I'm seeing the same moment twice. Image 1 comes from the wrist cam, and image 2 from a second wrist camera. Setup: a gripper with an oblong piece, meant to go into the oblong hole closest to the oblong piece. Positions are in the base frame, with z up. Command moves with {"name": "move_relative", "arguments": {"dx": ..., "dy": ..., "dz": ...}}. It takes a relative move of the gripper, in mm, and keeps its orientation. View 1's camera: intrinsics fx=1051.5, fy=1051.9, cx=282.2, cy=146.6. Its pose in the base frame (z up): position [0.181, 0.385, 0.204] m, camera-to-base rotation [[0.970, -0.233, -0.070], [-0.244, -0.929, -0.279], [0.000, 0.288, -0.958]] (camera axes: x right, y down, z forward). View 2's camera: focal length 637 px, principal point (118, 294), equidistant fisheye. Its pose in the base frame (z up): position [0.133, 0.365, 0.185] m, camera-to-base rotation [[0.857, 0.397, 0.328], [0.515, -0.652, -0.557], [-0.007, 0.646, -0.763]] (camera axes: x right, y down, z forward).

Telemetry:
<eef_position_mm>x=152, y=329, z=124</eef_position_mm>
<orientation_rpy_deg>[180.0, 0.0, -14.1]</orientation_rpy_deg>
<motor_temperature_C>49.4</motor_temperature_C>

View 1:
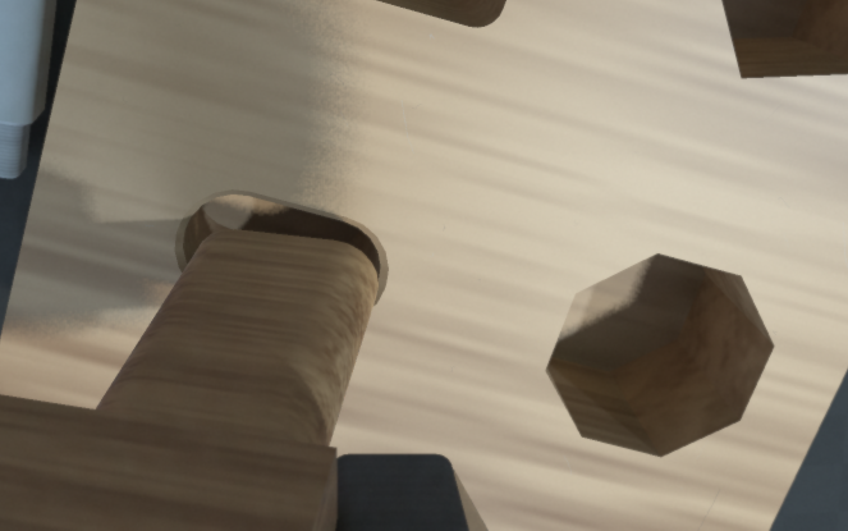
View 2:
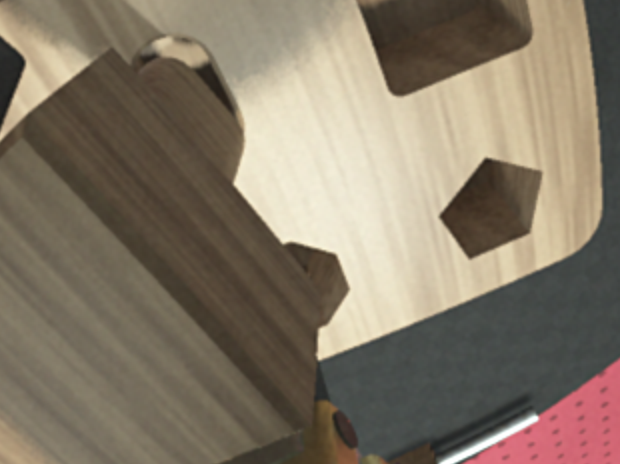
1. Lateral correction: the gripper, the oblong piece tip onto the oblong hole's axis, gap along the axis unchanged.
{"name": "move_relative", "arguments": {"dx": -1, "dy": 0, "dz": 0}}
